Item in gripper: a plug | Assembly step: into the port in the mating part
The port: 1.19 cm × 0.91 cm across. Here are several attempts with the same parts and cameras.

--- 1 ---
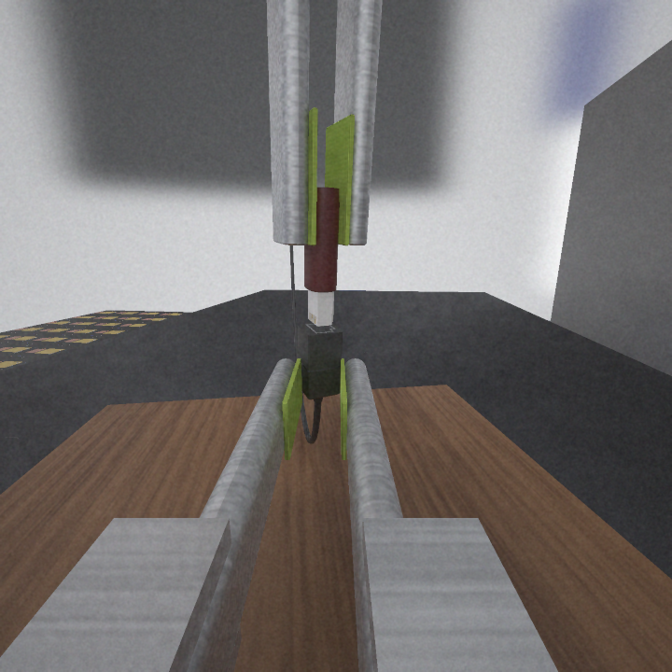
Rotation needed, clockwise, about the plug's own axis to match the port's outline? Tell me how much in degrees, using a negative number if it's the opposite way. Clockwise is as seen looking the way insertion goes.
0
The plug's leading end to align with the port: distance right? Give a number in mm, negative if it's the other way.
0.0
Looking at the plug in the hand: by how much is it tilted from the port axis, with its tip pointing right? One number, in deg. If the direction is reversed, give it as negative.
0
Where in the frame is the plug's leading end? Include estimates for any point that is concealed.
x=319, y=322
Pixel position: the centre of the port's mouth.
x=319, y=328
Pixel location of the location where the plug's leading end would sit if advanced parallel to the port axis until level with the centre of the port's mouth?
x=319, y=328
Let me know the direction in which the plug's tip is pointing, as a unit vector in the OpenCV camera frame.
[-0.03, 0.94, 0.33]
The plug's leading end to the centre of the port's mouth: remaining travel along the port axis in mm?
2.7 mm

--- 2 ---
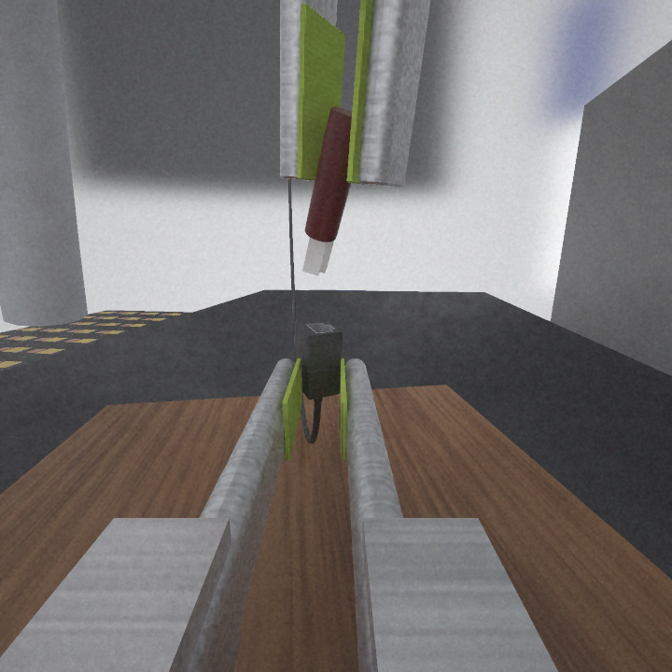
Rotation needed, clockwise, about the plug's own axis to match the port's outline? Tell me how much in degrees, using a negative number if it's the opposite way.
-29
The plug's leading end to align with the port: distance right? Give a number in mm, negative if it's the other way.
3.1
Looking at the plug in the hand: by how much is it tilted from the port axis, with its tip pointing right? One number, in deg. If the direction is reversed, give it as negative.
-12
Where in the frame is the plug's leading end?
x=312, y=267
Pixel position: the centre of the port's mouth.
x=319, y=328
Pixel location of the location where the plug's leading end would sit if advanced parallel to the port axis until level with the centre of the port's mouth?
x=312, y=330
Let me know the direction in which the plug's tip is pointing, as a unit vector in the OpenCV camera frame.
[-0.25, 0.74, 0.62]
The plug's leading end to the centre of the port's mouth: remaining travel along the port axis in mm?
27.2 mm

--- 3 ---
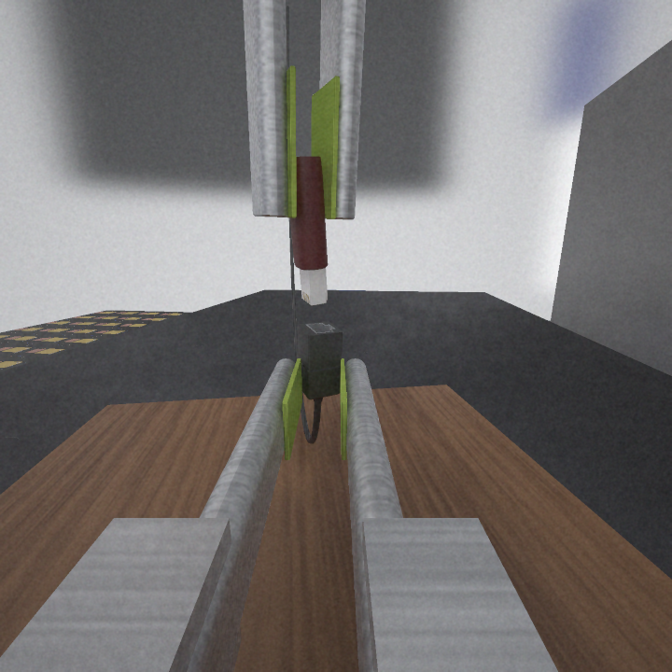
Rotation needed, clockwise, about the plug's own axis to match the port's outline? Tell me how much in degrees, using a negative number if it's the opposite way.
0
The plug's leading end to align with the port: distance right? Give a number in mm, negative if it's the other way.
2.6
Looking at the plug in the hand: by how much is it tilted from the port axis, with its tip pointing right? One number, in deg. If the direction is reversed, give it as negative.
5
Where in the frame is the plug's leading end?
x=313, y=301
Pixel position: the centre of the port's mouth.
x=319, y=328
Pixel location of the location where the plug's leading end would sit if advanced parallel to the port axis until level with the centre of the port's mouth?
x=313, y=328
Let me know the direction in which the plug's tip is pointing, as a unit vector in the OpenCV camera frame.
[0.05, 0.91, 0.40]
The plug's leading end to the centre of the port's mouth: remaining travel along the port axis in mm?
12.5 mm

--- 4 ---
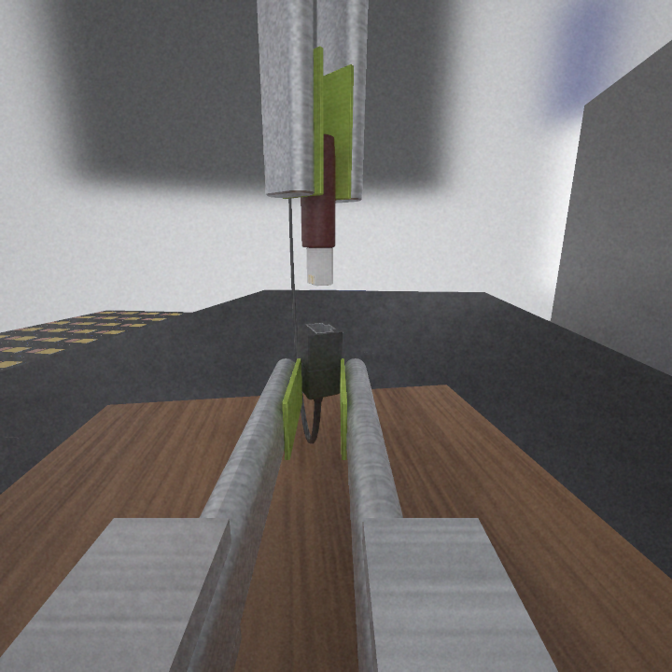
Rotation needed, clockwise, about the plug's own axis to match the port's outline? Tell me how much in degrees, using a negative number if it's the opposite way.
-2
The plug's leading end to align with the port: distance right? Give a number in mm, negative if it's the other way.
0.6
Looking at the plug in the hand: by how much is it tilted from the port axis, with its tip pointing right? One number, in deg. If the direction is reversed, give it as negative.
2
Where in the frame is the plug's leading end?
x=318, y=284
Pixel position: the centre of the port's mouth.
x=319, y=328
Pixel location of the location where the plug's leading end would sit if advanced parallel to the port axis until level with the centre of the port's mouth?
x=318, y=328
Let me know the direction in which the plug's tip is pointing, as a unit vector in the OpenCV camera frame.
[0.00, 0.96, 0.26]
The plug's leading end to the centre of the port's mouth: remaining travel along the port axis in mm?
19.9 mm

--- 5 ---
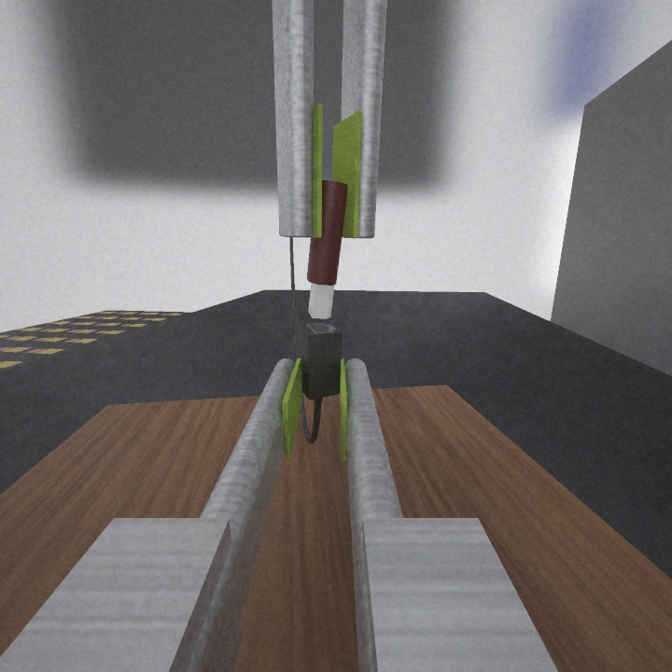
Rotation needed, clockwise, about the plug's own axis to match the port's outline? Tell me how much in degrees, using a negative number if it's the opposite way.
-12
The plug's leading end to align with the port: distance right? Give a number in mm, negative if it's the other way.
1.0
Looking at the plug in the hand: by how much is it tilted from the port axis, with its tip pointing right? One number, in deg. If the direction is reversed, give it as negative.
-5
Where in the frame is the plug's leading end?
x=317, y=315
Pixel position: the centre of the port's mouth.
x=319, y=328
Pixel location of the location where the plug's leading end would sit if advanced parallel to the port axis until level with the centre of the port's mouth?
x=317, y=326
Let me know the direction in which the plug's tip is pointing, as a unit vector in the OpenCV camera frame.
[-0.12, 0.95, 0.28]
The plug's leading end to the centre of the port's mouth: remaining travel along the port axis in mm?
5.2 mm

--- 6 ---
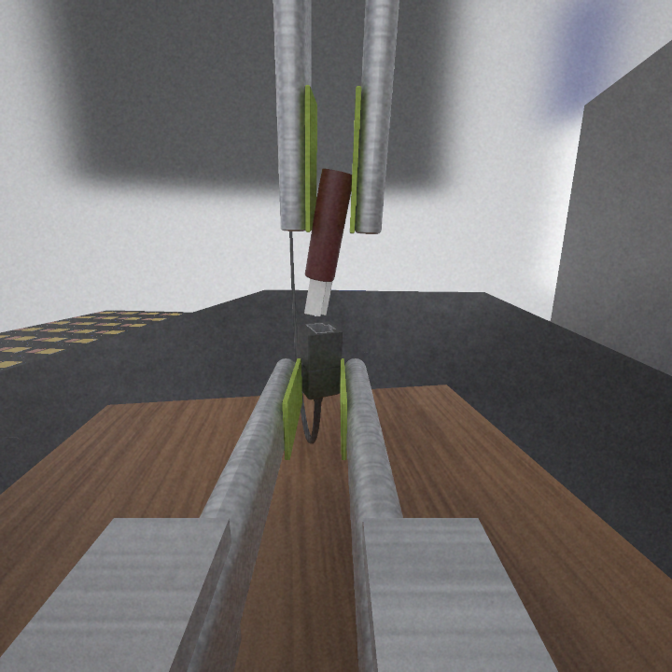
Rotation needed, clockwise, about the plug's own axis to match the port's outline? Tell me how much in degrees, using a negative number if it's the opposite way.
-27
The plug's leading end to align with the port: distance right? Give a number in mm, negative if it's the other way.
2.6
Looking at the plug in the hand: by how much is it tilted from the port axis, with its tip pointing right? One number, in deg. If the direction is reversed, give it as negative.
-9
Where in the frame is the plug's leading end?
x=313, y=311
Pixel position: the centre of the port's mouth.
x=319, y=328
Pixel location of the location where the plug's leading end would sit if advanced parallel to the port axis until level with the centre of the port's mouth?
x=313, y=330
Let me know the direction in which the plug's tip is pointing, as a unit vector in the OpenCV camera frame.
[-0.19, 0.92, 0.35]
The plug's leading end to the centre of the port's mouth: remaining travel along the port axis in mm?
8.5 mm

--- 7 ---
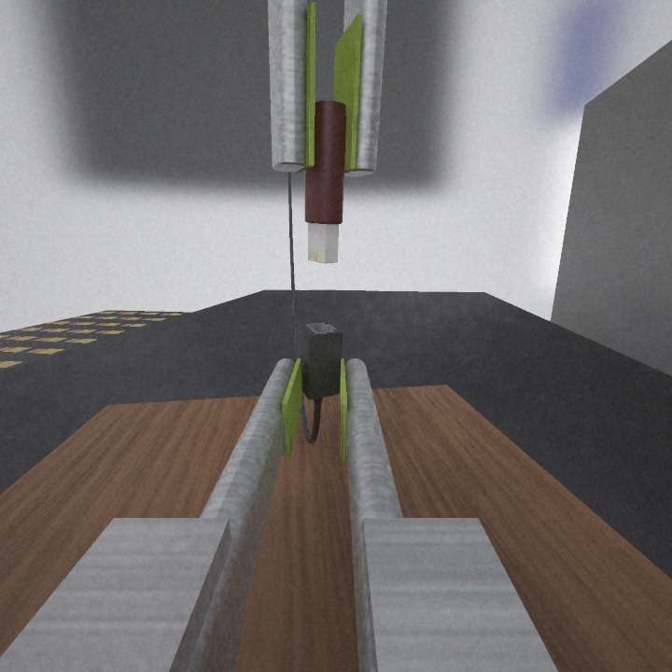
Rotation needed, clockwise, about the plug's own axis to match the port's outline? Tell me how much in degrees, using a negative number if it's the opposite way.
14
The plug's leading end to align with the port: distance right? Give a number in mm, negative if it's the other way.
-0.8
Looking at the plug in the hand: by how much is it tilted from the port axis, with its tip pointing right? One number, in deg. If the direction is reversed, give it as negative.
0
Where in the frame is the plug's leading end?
x=322, y=261
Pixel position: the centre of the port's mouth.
x=319, y=328
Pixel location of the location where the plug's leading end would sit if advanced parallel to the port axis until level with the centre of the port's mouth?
x=321, y=329
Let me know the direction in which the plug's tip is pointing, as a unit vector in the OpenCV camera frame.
[-0.03, 0.94, 0.33]
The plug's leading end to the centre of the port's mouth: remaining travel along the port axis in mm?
29.4 mm

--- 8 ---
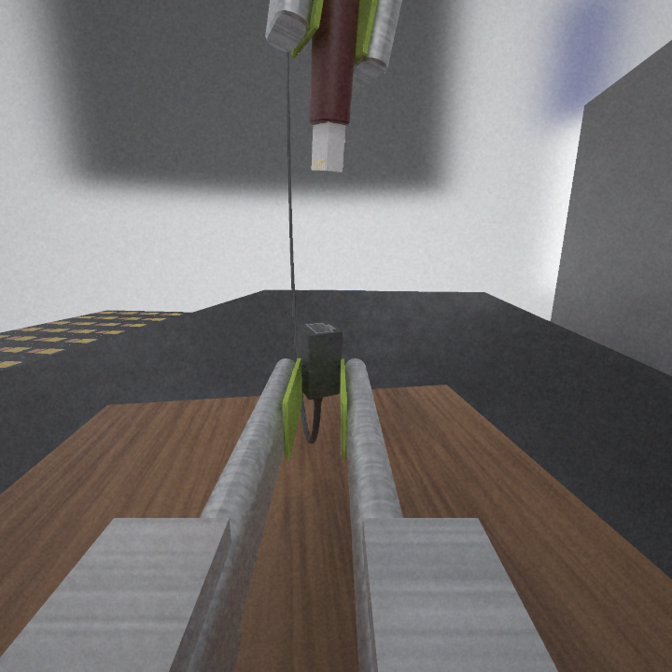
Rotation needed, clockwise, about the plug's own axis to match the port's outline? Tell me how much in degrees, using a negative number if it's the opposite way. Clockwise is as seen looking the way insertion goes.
7
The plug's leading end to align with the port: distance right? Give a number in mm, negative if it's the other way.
-1.5
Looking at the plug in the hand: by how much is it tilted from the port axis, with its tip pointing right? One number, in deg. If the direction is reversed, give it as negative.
-2
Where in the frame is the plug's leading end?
x=326, y=171
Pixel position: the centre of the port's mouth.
x=319, y=328
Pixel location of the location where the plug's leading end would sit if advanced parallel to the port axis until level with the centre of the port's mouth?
x=322, y=330
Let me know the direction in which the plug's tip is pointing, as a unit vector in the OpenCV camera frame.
[-0.07, 0.90, 0.43]
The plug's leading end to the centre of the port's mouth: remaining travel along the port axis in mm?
62.7 mm
